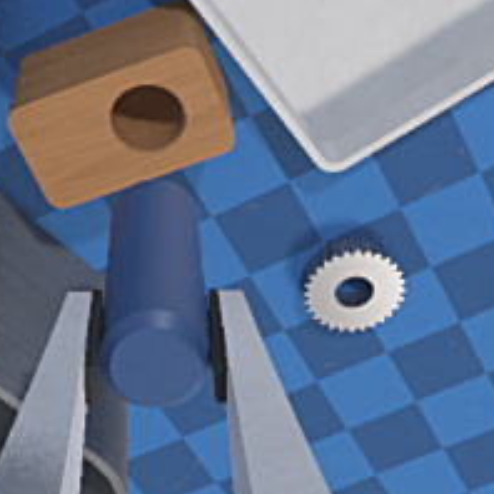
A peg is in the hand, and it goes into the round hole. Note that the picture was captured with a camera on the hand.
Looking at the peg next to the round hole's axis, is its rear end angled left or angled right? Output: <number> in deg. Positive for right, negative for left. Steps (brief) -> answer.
Tip at (154, 215)
50 mm back along its center line: (155, 344)
If it were straight, that would be at (161, 381)
The difference has a component of 4.4 px left
At about 5.9 px/mm, that's 4.4 / 5.9 = 0.7 mm
Its rear end leans asin(0.7 / 50) = 1° that way, so its tip points right
Answer: -1

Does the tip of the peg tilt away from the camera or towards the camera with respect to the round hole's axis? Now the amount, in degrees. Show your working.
If it were straight, the peg would be seen about 35° from end-on
It's seen about 26° from end-on
Its rear end leans 35 - 26 = 9° towards the camera, so its tip points away from the camera
Answer: 9° away

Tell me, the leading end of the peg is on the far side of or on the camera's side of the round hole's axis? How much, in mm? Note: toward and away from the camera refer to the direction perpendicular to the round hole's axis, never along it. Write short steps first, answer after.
Tip at (154, 215), round hole at (147, 119)
Gap along the axis ≈ 42.6 mm
Pushed straight in, it lands at (150, 119)
Its miss has a component of 0.2 px away from the camera
Scale that way ≈ 3.45 px/mm
Offset = 0.2 / 3.45 = 0.1 mm
Answer: 0.1 mm to the far side

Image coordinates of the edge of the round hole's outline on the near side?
(145, 85)

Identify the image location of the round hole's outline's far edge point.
(148, 151)

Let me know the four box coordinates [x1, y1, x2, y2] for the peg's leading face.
[120, 183, 188, 245]

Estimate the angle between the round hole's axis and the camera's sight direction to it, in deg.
29

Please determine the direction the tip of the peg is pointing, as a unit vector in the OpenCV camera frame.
[-0.01, -0.32, 0.95]

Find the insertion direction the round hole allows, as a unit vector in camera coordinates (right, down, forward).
[-0.03, -0.47, 0.88]
